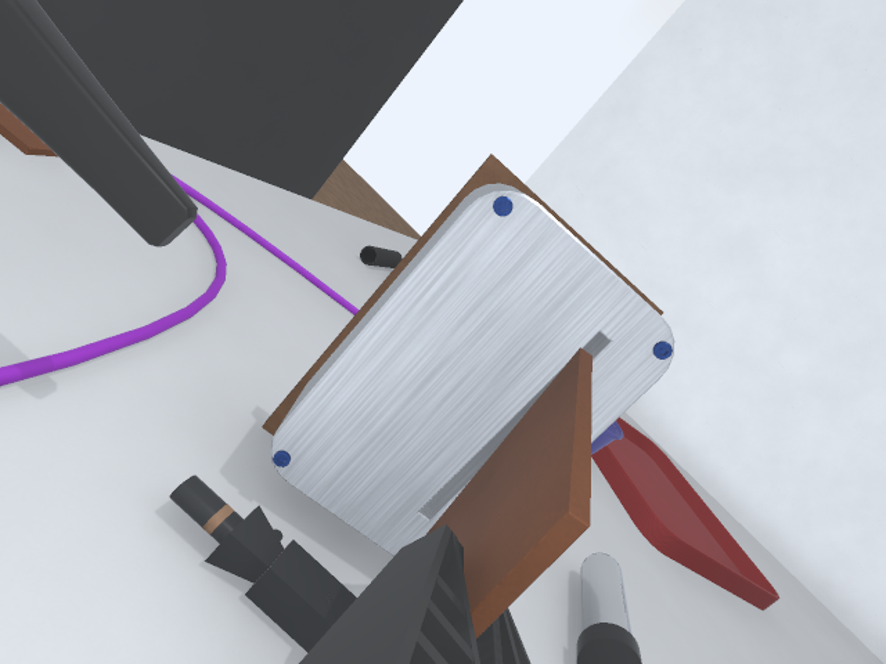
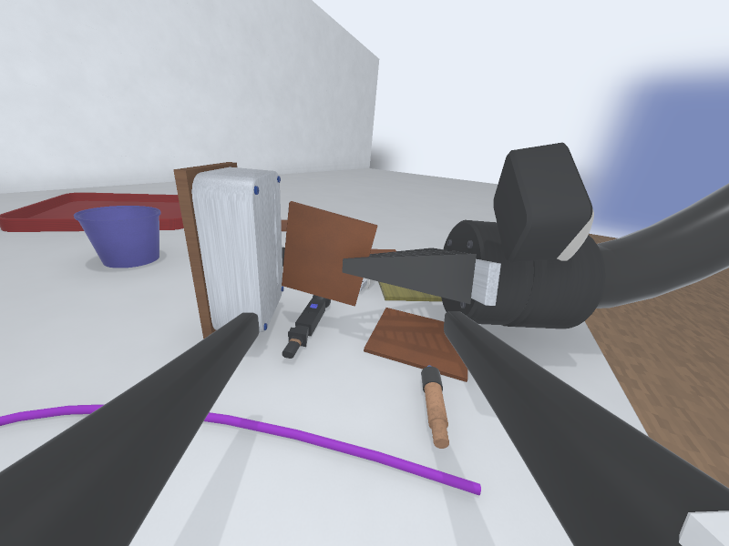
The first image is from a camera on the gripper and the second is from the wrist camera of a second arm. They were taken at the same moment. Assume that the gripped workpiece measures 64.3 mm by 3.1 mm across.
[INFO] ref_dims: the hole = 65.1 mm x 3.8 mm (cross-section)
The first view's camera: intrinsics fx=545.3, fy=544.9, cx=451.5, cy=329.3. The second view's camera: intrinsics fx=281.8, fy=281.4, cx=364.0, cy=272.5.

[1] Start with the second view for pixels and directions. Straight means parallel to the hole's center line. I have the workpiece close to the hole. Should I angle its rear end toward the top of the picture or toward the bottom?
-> Top

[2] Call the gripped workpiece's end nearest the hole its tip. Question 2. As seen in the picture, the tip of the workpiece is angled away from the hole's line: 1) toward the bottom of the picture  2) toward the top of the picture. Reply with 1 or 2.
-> 2

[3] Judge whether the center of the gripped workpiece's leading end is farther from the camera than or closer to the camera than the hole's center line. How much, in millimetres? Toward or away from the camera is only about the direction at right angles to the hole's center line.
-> Farther, 0.5 mm

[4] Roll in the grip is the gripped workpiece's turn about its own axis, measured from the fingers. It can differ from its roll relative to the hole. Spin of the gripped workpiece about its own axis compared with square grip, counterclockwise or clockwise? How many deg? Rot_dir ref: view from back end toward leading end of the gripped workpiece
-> Counterclockwise, 25.5°

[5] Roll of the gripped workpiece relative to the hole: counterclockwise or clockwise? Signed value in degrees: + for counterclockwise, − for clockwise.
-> 8.2

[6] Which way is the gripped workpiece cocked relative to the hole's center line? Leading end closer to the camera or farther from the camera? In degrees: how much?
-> Farther, 6.2°

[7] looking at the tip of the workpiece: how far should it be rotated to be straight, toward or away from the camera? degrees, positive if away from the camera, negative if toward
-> -6.2°
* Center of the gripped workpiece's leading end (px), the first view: (501, 453)
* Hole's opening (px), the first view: (509, 432)
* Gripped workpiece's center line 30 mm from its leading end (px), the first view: (475, 538)
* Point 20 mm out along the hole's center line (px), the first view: (518, 478)
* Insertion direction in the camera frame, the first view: [0.01, -0.31, 0.95]
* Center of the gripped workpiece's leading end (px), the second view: (285, 246)
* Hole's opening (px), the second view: (276, 241)
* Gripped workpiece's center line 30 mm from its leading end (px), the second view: (328, 258)
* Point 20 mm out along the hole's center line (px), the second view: (306, 243)
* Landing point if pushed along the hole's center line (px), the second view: (276, 246)
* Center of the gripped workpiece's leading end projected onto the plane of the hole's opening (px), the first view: (499, 439)
